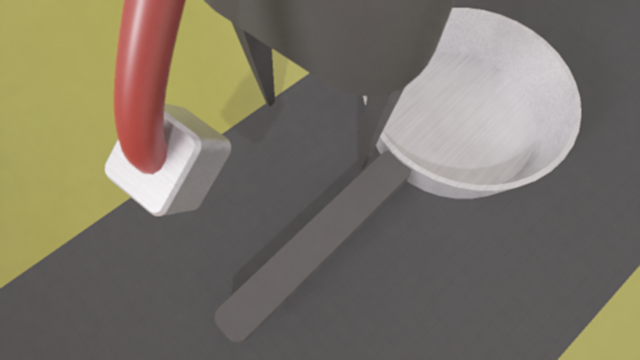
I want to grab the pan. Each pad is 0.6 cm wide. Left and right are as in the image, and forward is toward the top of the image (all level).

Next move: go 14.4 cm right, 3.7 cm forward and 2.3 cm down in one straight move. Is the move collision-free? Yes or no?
No
